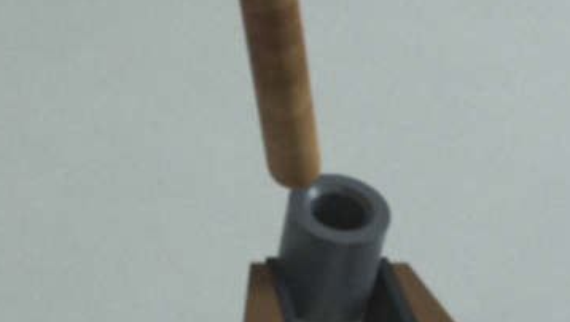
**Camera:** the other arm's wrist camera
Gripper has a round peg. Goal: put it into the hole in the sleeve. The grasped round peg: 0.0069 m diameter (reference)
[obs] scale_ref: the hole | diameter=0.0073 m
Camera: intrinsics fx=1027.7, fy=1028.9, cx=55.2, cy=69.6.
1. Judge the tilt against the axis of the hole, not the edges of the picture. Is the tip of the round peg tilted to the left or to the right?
The tip is tilted to the right.
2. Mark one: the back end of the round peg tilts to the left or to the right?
left
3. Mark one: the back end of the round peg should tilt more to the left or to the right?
right
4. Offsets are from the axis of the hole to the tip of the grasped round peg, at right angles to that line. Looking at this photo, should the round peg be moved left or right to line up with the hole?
It should be moved right.
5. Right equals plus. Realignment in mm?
5.8 mm
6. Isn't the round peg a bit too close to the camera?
No
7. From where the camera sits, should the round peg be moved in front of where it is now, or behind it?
in front
